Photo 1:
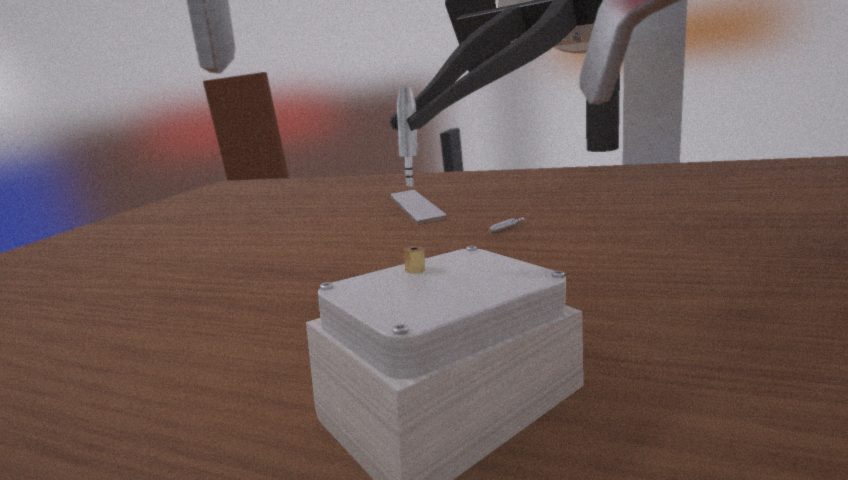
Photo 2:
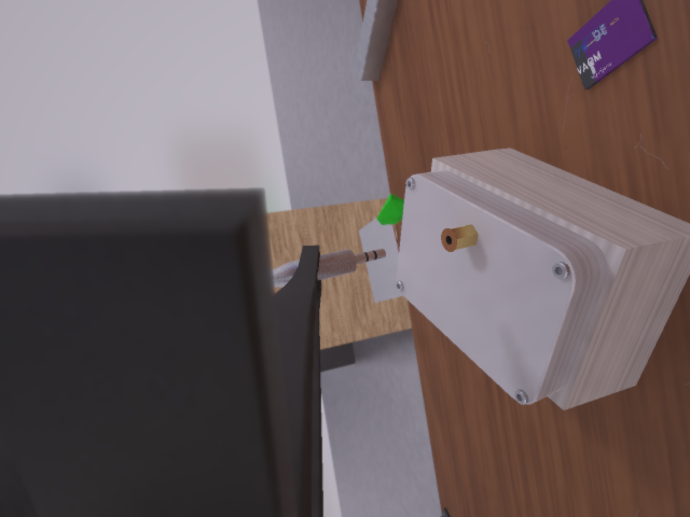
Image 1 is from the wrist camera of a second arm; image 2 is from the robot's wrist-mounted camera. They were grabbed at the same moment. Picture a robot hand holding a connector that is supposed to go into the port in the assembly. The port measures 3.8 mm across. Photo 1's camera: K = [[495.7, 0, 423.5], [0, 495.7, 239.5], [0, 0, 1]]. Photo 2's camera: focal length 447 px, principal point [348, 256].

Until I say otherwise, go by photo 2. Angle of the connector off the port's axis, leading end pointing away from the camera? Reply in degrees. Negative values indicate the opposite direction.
0
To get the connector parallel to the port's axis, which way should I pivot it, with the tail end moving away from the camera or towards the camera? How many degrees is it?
0 degrees
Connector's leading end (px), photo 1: [409, 186]
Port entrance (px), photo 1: [414, 248]
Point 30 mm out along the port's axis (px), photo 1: [411, 185]
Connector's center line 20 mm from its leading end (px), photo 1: [407, 141]
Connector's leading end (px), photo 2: [384, 252]
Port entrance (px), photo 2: [448, 240]
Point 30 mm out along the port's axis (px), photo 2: [384, 255]
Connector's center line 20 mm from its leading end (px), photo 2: [335, 264]
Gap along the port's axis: 30 mm
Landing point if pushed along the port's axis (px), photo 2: [448, 237]
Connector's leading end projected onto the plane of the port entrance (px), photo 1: [412, 248]
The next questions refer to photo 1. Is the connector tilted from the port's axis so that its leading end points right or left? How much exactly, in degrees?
0 degrees
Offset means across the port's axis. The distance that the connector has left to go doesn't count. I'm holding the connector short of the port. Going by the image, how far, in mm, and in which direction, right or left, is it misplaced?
1 mm, left
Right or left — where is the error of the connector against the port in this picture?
Left
